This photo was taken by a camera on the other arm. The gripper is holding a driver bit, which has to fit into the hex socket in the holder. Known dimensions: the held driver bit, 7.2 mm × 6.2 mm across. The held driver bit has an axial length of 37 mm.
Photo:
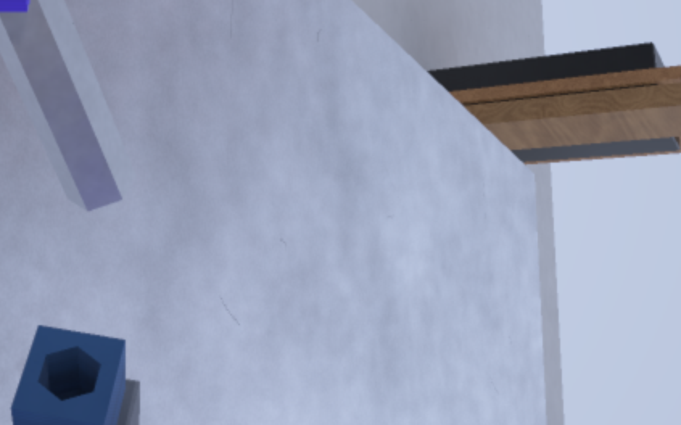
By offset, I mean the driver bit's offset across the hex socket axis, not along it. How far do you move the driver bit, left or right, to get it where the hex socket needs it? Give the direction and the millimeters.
4 mm left
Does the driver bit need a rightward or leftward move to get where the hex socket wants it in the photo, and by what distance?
Leftward, 4 mm
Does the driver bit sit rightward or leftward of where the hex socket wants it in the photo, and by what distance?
Rightward, 4 mm
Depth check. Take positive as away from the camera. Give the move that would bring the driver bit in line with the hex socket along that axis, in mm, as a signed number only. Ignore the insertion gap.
-2
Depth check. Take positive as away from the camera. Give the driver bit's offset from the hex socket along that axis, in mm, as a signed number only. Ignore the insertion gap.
+2
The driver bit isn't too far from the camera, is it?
Yes, it is.
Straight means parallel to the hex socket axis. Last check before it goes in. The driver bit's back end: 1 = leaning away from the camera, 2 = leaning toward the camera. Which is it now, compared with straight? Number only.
1
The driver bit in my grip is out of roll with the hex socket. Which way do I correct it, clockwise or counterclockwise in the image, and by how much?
Counterclockwise, by 9.3°.
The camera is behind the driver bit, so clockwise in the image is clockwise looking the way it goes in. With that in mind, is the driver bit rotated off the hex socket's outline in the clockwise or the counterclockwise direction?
It's rotated off in the clockwise direction.
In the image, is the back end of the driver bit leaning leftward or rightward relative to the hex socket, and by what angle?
Leftward, 17.6°
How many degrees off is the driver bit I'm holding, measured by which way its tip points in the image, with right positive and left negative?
17.6°
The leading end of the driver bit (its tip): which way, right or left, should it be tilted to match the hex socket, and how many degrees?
Left, 17.6°
